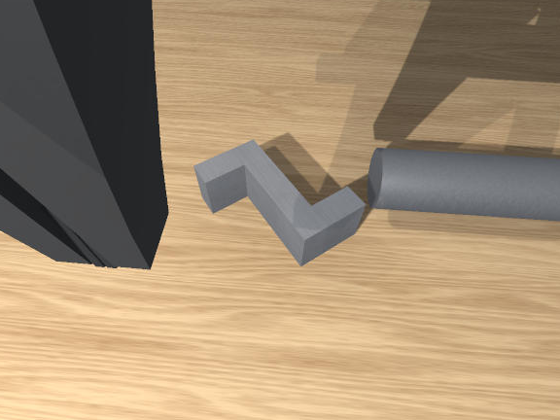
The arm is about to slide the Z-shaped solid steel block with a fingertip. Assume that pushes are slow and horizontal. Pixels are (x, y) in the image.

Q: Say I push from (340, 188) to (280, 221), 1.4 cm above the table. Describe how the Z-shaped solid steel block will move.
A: It slides, and turns clockwise by about 30° (seen from above).

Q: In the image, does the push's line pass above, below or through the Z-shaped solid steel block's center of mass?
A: Below it

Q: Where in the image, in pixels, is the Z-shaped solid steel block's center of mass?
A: (276, 200)

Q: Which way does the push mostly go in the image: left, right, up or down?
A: left
